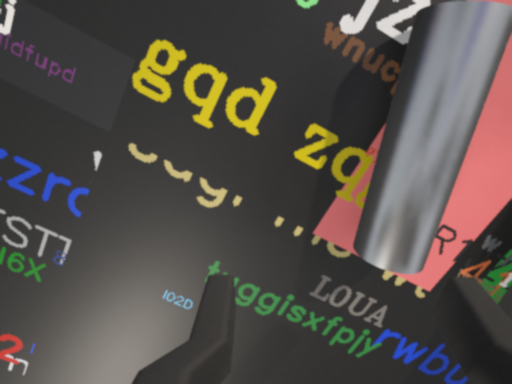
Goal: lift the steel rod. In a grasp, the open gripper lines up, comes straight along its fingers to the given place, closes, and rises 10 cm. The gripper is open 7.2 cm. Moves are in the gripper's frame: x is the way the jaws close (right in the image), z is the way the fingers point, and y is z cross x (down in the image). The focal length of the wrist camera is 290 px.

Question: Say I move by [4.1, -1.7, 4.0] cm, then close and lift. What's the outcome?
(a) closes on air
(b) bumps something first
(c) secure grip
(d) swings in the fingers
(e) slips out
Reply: c
